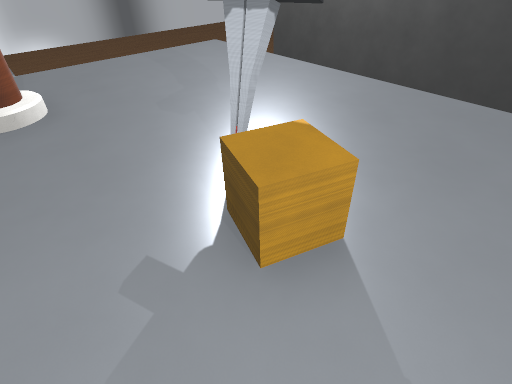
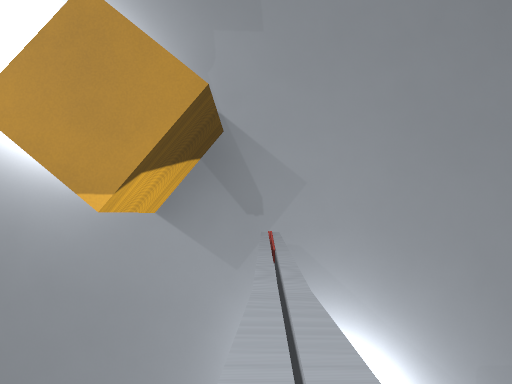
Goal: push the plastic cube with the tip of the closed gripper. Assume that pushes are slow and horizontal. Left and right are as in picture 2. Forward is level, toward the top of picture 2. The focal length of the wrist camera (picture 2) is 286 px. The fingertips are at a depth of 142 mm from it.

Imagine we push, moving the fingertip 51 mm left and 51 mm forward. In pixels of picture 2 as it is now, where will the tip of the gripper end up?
(168, 136)

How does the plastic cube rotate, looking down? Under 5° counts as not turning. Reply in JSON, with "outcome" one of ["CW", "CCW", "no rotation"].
{"outcome": "CCW"}

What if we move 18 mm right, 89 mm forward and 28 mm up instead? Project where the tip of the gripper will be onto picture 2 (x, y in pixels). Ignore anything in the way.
(316, 31)

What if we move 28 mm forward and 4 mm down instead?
(268, 183)
